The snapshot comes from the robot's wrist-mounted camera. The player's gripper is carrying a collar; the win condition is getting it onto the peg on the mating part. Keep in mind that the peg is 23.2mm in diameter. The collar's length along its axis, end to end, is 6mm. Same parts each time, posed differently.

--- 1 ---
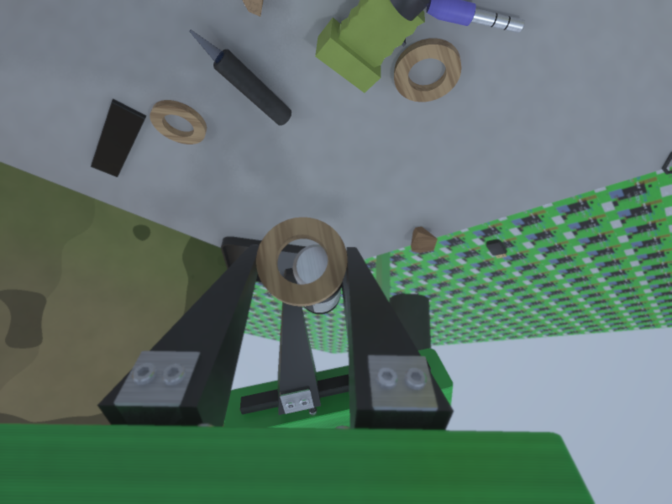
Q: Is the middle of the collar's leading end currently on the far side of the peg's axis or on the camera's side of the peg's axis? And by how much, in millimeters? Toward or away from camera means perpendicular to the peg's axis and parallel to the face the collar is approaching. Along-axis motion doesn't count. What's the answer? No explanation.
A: 2.3 mm to the far side

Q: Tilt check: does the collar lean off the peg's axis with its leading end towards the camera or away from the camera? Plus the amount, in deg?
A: 0 deg
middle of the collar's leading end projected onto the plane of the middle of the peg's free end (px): (303, 263)

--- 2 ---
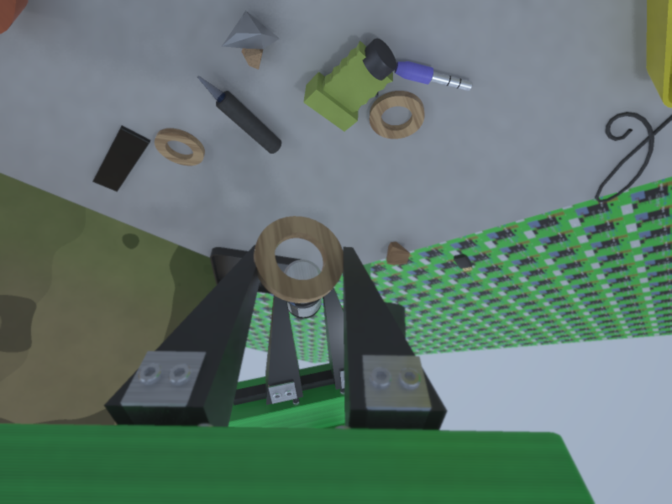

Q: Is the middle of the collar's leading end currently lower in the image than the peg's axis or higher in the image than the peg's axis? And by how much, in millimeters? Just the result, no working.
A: 3.0 mm lower

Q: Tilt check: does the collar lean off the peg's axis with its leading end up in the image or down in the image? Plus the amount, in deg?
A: 6 deg down
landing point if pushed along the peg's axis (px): (300, 282)

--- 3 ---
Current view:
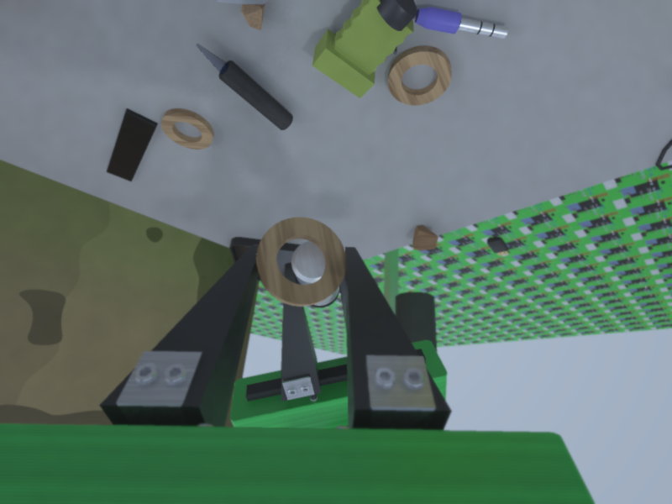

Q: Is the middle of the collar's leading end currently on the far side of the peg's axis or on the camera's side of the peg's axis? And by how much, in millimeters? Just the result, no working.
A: 3.8 mm to the camera's side

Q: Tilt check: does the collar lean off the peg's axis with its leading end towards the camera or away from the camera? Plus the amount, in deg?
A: 5 deg away
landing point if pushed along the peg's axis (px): (303, 270)

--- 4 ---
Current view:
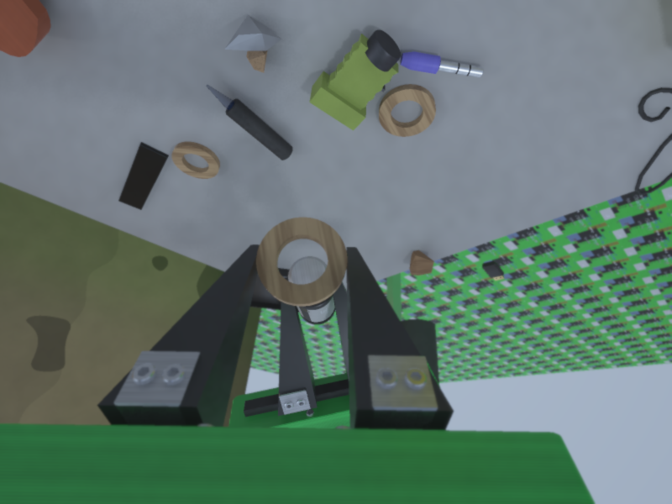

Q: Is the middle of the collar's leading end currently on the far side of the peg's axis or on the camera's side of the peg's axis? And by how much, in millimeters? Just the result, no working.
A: 4.6 mm to the camera's side

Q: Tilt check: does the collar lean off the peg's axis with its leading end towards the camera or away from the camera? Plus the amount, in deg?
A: 6 deg away
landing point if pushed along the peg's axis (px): (308, 282)

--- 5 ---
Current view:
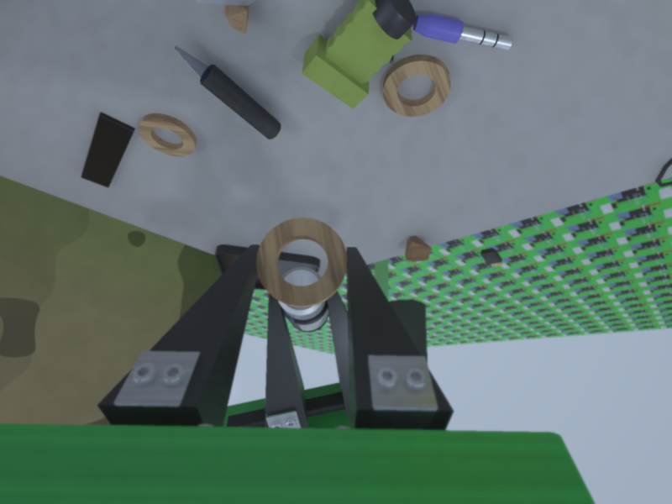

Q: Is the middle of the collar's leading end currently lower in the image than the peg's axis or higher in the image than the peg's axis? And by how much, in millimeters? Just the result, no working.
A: 12.2 mm higher

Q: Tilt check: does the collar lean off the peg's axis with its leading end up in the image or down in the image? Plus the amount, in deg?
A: 3 deg up
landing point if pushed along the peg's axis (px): (303, 264)

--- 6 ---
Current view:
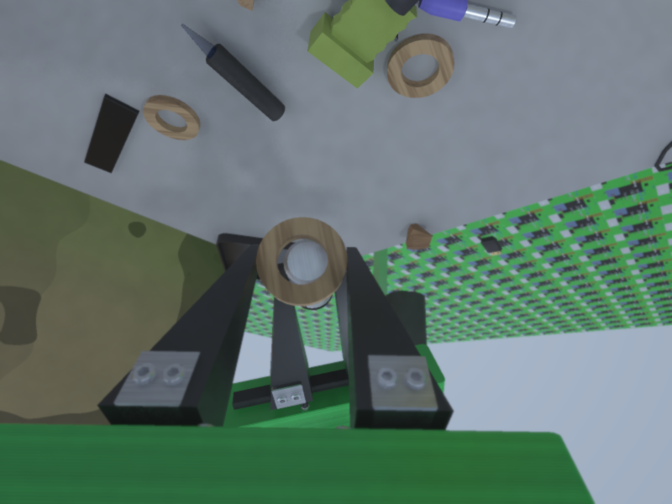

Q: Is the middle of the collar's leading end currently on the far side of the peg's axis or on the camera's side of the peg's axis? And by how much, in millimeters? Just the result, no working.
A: 0.8 mm to the camera's side

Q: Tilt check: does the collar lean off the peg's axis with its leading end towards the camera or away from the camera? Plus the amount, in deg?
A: 0 deg
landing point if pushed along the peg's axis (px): (303, 263)

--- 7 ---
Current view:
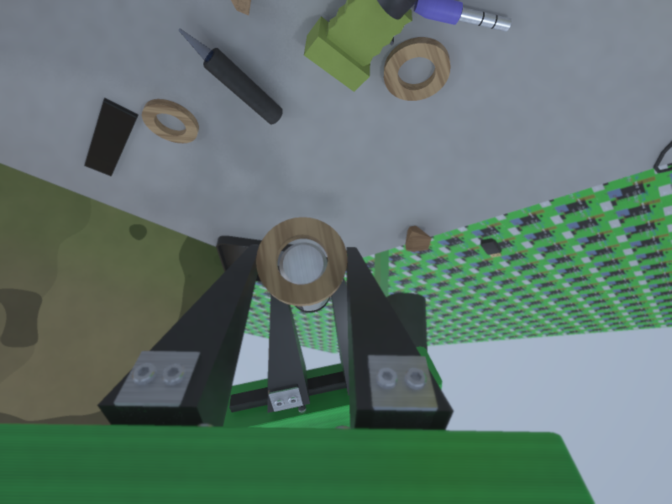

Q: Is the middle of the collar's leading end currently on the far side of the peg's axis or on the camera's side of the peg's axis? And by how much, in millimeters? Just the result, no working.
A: 0.0 mm

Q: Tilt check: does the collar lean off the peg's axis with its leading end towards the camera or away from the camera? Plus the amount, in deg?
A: 0 deg
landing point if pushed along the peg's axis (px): (303, 263)

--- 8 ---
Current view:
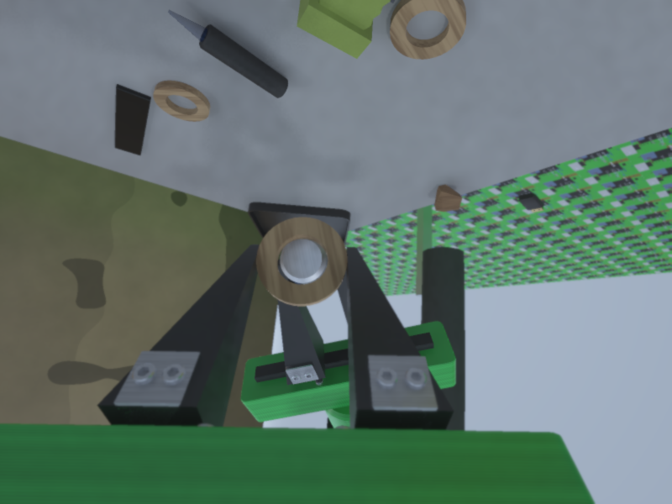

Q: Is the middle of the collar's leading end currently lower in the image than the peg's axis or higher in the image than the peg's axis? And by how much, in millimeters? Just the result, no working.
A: 2.4 mm lower

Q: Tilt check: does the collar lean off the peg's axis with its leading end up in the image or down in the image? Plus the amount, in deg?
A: 9 deg down
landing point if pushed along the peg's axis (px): (304, 263)
